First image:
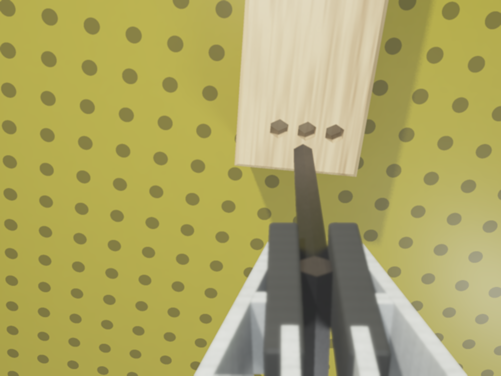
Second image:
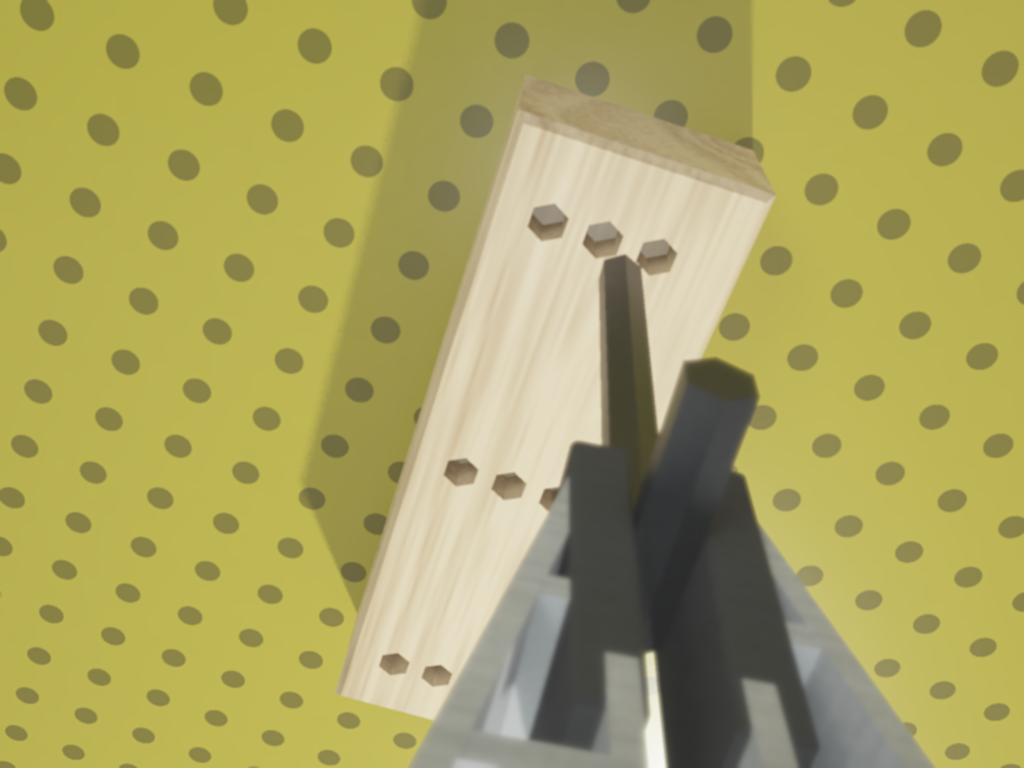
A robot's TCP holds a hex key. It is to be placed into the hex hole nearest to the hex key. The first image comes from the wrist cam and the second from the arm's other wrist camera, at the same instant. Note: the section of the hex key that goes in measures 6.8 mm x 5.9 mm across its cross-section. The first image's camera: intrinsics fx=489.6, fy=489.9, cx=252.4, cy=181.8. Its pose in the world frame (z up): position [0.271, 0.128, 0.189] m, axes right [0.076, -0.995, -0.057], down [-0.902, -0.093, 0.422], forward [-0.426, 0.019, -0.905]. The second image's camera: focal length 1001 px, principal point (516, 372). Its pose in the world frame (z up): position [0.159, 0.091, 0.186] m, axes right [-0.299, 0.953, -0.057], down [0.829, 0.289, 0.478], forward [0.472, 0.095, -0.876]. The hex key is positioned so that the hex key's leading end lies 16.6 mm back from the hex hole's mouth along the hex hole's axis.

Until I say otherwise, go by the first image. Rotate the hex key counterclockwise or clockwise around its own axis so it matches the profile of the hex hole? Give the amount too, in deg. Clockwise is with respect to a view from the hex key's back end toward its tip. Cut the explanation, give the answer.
6 degrees clockwise
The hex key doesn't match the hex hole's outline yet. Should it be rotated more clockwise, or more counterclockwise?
It should be rotated more clockwise.
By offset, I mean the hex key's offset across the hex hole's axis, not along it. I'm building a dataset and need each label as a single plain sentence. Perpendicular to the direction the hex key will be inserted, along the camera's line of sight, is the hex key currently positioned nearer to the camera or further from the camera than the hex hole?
It is positioned further from the camera.
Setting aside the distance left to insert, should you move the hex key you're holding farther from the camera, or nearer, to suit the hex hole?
Nearer
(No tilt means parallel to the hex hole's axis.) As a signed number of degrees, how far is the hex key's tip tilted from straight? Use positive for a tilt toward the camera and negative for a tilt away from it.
-2°
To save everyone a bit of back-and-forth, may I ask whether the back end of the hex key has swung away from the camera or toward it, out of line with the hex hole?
Toward
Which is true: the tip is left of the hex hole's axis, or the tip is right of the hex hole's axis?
Left
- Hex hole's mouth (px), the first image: (306, 131)
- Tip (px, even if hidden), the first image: (302, 153)
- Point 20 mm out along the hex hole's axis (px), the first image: (309, 152)
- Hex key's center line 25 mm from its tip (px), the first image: (305, 184)
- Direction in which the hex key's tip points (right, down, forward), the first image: [0.06, -0.39, 0.92]
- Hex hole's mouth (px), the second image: (602, 240)
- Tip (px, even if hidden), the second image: (619, 272)
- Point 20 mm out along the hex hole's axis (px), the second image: (605, 288)
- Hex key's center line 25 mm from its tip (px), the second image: (624, 353)
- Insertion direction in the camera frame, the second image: [0.06, -0.48, 0.88]
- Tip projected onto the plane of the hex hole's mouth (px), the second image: (616, 233)
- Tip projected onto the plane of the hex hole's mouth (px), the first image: (301, 135)
